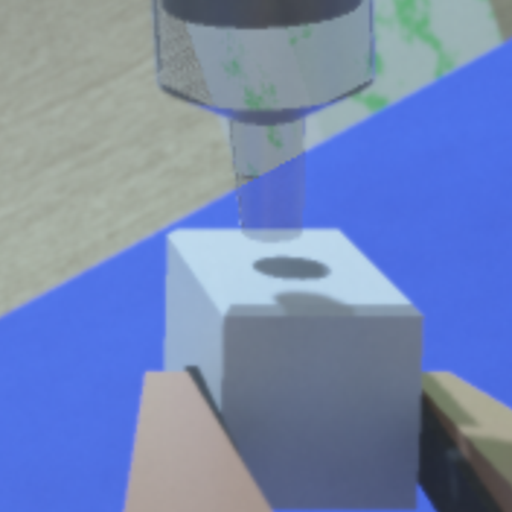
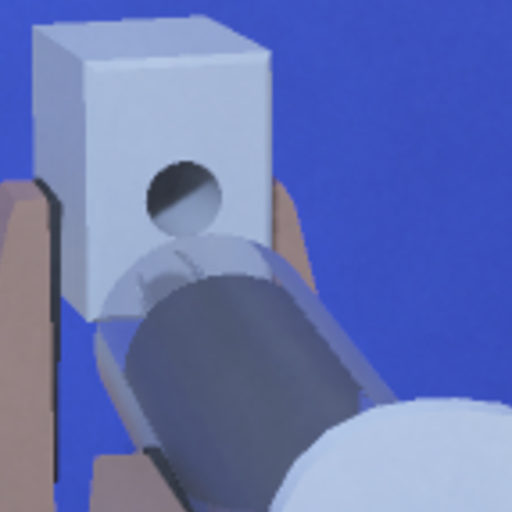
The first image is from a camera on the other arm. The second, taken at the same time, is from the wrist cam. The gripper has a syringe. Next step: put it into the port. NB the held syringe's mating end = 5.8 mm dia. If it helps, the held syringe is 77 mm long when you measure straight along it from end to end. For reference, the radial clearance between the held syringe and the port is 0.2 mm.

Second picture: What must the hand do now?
Swing the syringe's back end 5° right and 5° up in the image, pivoting on its tip. Move the syringe 0.28 cm right and 0.50 cm up in the image. Then guide it straight in.
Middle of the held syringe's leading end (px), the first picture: [272, 231]
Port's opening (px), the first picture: [291, 268]
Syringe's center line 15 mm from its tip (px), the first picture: [263, 46]
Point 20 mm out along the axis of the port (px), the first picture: [299, 23]
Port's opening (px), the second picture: [183, 199]
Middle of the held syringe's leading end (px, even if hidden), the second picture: [167, 277]
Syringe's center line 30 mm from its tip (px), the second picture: [273, 444]
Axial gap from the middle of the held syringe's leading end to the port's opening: 0.45 cm
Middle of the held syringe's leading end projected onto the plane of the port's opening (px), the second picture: [148, 261]
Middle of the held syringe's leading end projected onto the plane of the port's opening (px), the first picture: [270, 287]
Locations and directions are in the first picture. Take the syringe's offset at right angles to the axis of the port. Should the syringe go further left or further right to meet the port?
right
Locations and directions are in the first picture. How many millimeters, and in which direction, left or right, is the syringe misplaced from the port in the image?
1.6 mm, left
